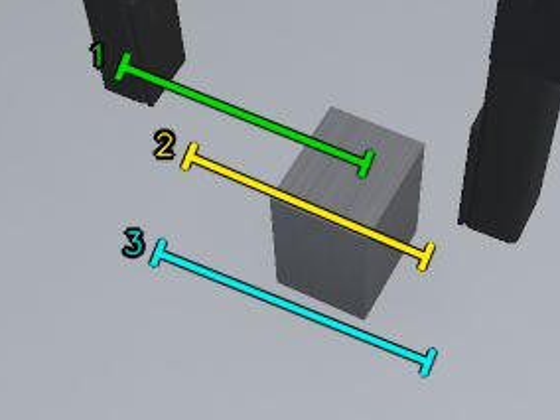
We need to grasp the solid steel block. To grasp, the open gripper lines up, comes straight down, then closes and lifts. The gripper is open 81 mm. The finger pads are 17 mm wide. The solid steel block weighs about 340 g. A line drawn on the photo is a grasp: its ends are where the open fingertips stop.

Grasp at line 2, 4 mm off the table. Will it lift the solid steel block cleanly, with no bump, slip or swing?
Yes
